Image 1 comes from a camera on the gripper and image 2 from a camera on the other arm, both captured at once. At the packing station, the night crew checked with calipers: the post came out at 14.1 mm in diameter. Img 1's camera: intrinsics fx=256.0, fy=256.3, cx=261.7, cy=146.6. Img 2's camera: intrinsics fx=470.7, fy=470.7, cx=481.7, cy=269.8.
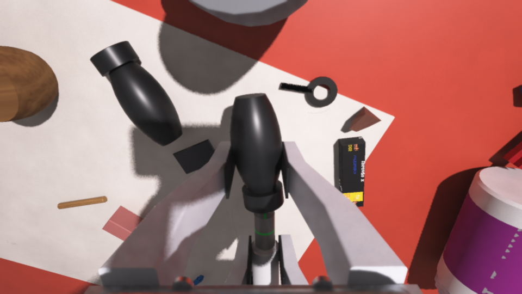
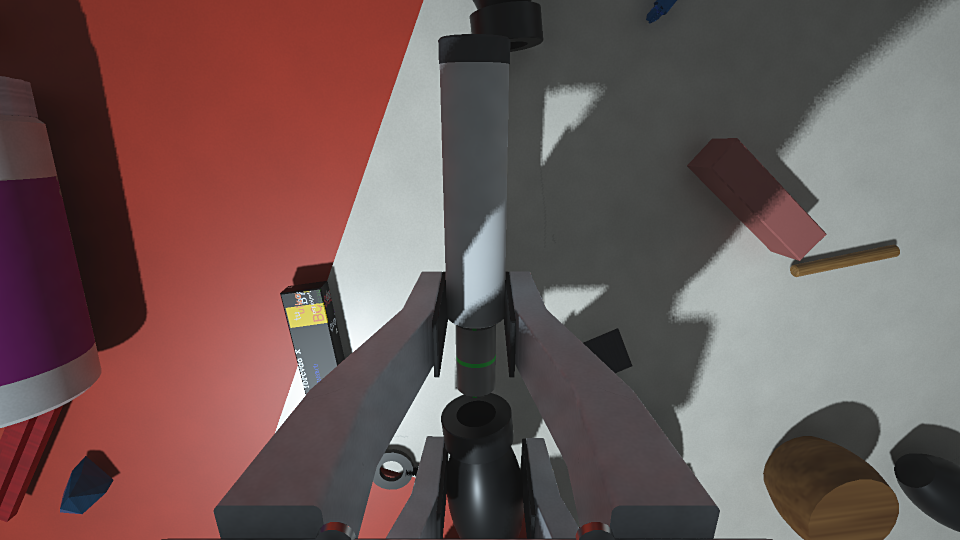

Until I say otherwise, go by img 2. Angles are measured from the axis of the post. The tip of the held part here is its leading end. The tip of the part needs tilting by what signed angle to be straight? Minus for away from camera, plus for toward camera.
-2°

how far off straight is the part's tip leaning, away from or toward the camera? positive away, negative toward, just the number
-2°

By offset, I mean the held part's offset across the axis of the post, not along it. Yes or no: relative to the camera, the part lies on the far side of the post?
No

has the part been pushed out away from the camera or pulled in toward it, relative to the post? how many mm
pulled in toward the camera, 3 mm

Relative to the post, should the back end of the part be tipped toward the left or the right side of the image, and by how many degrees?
Toward the left side, 5 degrees
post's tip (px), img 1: (264, 210)
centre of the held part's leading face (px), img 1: (264, 202)
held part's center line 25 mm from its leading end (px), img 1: (259, 166)
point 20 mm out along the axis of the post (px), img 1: (263, 183)
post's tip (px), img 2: (476, 389)
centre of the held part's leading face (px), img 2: (476, 413)
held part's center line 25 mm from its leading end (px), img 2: (482, 465)
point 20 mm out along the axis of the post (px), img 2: (476, 434)
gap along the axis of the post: 8 mm
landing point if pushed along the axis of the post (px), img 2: (476, 394)
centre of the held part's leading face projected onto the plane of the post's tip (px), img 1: (264, 212)

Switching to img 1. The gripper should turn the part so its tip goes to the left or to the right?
So the tip goes to the left.
